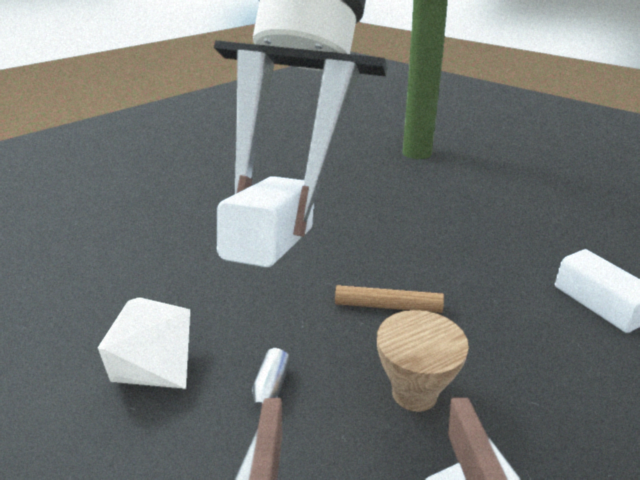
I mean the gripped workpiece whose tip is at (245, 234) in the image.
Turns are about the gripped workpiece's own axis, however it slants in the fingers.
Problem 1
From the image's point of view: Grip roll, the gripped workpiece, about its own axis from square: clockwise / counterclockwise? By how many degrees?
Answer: 2 degrees counterclockwise
